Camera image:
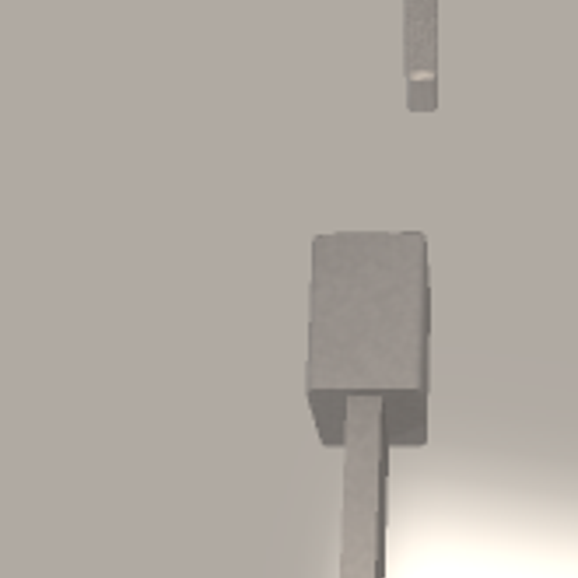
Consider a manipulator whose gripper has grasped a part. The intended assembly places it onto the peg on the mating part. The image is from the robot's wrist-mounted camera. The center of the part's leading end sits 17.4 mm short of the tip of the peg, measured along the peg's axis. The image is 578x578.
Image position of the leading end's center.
(374, 268)
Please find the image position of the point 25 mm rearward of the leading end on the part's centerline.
(363, 551)
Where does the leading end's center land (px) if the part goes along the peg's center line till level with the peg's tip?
(374, 81)
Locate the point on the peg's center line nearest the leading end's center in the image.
(423, 280)
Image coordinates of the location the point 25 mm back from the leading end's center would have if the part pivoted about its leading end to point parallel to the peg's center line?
(374, 552)
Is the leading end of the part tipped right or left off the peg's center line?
right
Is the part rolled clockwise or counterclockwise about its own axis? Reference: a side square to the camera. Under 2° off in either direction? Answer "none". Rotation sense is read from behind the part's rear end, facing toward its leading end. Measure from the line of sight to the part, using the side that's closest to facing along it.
counterclockwise
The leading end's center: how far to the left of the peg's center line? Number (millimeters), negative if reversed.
+4.2
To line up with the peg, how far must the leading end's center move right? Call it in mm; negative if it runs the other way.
+4.2
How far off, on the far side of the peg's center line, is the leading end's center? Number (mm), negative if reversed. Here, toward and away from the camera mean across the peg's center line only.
-2.3
